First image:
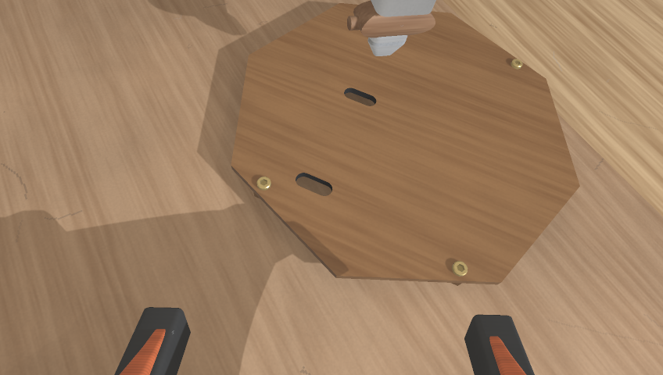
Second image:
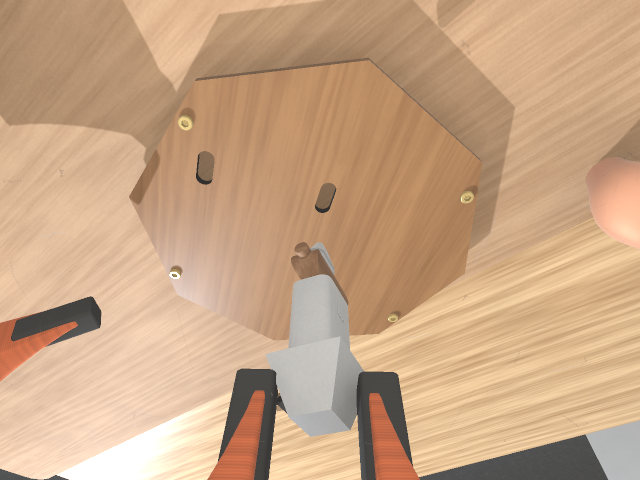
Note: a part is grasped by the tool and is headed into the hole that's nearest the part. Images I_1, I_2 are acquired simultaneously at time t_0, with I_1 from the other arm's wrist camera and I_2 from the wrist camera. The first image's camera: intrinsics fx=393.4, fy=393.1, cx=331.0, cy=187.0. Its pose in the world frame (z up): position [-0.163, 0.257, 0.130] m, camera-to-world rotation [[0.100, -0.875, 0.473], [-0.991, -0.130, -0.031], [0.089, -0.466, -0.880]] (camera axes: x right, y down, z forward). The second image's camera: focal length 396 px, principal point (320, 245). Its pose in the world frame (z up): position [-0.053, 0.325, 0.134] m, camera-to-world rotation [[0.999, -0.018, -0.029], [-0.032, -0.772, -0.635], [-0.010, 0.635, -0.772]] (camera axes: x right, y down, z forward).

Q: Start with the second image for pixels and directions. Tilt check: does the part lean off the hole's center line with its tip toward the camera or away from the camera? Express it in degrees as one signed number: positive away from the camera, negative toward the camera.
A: -4
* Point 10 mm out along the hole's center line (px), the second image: (325, 213)
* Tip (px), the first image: (382, 53)
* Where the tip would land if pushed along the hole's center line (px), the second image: (322, 207)
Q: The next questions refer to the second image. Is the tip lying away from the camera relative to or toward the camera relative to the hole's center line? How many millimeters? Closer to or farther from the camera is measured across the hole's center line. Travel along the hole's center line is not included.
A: Away, 4.0 mm
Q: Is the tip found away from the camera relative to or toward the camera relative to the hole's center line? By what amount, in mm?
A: Away, 4.0 mm
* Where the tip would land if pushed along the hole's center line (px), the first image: (369, 100)
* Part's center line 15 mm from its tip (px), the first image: (395, 16)
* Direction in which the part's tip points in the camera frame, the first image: [-0.15, 0.46, 0.88]
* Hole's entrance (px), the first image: (360, 96)
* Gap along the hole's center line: 24.9 mm
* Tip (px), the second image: (321, 249)
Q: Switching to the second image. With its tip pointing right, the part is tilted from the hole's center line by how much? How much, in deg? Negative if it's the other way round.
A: 0
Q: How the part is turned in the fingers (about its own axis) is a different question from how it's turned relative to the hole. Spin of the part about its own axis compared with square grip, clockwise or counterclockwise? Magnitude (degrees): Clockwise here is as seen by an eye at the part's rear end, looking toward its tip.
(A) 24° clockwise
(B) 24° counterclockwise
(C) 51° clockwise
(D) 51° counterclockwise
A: B
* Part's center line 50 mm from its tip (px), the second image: (320, 394)
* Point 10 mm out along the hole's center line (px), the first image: (364, 79)
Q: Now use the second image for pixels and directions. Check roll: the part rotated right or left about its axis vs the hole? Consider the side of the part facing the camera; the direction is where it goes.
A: Left
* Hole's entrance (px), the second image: (325, 198)
